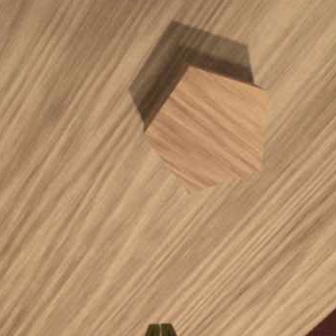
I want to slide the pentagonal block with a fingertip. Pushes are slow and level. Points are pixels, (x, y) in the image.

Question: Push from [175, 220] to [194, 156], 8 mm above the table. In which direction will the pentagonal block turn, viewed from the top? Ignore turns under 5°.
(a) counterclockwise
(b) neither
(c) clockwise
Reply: b

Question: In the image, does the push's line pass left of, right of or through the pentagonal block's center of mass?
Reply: Through it

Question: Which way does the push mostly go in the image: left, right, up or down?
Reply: up
